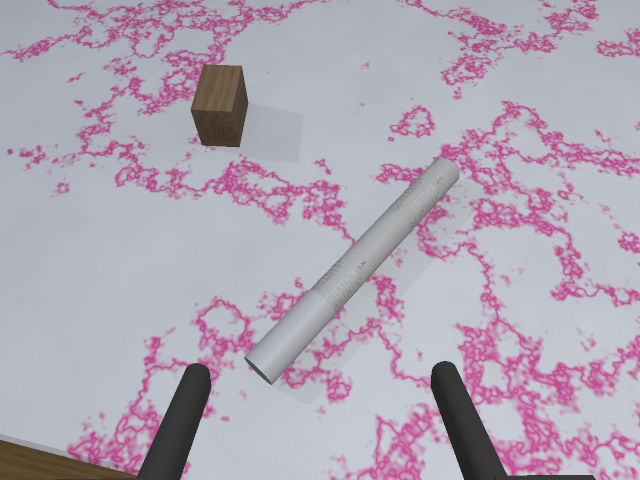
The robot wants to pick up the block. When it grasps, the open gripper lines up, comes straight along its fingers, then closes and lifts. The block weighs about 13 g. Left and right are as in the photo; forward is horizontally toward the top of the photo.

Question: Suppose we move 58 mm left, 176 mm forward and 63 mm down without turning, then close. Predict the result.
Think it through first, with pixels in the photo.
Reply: Open fingertips: (169, 91) and (268, 90)
Their height above the table: 17 mm
Way in: clear.
The fingers overlap it by 22 mm from their tips.
Width at the pads: 21 mm
Once gripped, the pads press on it head-on.
Weight: about 13 g
Center of mass: (221, 106)
The pads can hold that.
Answer: It's held firmly, and lifts cleanly.

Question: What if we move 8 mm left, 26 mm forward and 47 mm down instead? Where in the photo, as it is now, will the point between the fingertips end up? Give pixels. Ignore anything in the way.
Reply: (300, 338)

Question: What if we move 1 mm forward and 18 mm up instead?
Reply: (320, 349)

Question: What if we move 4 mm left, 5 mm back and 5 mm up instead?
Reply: (302, 389)

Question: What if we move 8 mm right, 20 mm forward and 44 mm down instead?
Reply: (344, 352)

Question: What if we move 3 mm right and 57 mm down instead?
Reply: (329, 416)

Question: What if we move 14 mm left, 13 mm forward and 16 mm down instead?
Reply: (273, 346)

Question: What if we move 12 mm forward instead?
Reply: (320, 330)

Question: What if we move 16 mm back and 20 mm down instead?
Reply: (321, 452)
